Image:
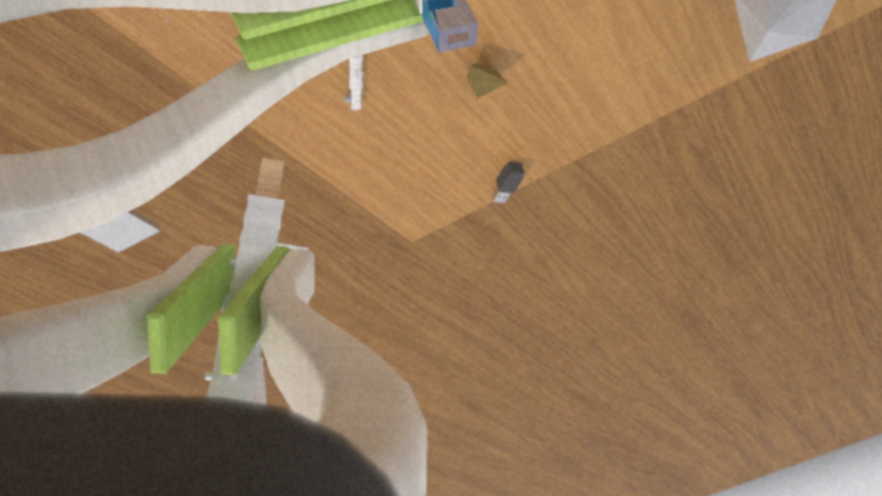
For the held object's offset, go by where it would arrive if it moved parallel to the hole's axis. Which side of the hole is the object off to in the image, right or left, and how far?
Left, 38.2 mm
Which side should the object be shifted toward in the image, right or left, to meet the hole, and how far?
Right, 38.2 mm
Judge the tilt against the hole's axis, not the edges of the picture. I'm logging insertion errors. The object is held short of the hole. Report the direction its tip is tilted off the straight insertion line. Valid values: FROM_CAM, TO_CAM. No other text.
FROM_CAM
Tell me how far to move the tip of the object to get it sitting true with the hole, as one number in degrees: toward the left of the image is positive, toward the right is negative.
21°
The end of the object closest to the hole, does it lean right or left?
It leans right.
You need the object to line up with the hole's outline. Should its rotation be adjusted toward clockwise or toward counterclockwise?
It should be adjusted toward counterclockwise.
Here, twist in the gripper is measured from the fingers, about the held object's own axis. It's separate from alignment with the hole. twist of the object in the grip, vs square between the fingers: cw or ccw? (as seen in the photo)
cw
